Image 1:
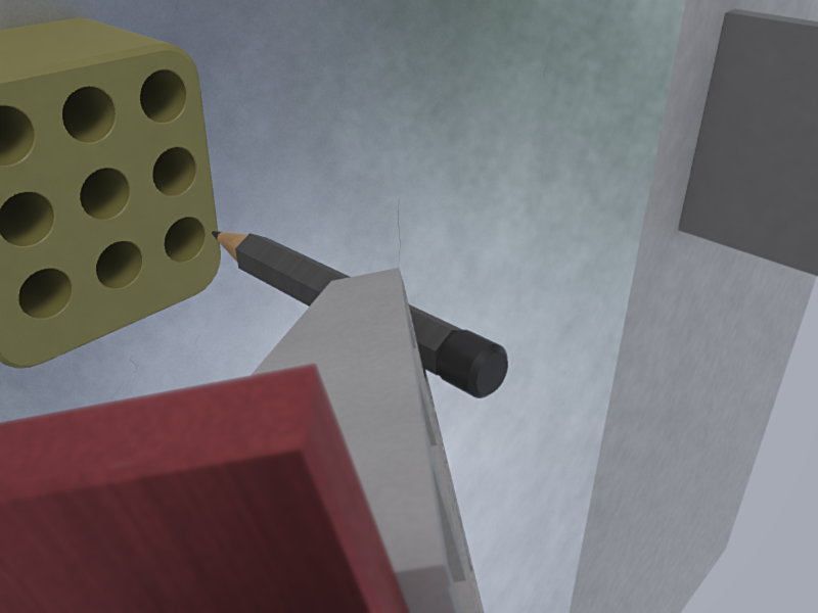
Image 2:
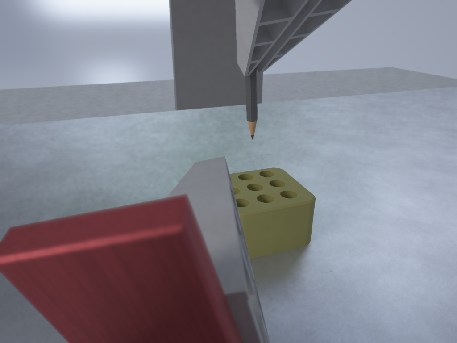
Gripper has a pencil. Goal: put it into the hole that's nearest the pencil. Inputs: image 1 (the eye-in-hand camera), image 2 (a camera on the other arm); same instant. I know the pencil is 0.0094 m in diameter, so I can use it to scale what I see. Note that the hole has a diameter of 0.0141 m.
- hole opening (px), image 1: (106, 194)
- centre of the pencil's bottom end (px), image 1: (213, 232)
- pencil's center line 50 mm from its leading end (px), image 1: (343, 298)
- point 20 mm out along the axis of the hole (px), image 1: (148, 216)
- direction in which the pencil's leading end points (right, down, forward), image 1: [-0.67, -0.32, 0.67]
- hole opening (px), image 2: (255, 186)
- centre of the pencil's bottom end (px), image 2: (252, 139)
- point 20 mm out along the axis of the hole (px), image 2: (255, 166)
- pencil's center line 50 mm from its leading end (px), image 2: (251, 79)
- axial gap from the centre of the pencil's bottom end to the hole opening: 43.3 mm
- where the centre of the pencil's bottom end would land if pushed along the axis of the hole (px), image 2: (251, 185)
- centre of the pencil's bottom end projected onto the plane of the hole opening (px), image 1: (115, 182)
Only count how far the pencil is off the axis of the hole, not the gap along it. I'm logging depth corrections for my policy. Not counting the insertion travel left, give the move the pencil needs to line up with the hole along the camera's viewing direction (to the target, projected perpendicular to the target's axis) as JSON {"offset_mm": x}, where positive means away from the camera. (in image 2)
{"offset_mm": -1.8}
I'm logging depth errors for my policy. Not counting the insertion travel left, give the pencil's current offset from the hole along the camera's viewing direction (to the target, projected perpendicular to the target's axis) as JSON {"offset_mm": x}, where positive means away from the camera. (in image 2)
{"offset_mm": 1.8}
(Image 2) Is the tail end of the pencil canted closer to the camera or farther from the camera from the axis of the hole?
closer
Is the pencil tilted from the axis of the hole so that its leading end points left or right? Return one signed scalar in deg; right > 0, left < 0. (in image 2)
3
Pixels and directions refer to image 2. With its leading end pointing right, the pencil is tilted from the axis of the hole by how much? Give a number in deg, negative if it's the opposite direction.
3
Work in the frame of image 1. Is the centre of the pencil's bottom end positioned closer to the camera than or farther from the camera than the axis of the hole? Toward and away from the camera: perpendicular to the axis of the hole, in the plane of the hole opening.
farther
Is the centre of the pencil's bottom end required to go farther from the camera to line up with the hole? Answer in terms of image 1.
no
